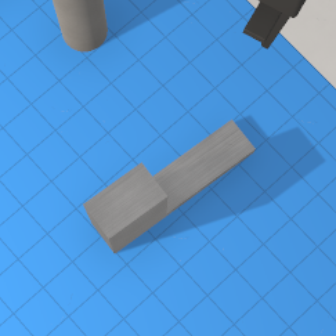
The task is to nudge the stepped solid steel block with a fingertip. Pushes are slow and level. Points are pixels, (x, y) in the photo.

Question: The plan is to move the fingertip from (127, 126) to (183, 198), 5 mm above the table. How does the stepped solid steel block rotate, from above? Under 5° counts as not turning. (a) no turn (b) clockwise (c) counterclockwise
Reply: b

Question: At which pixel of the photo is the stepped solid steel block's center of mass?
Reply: (141, 201)

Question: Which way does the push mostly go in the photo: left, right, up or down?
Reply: down
